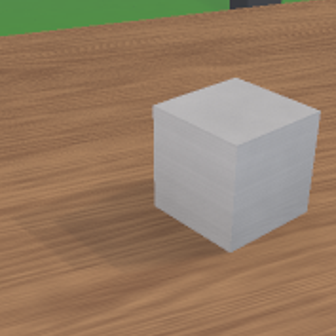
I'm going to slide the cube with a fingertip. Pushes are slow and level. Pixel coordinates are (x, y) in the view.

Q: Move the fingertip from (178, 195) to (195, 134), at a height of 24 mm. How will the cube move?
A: It slides, and turns clockwise by about 40° (seen from above).
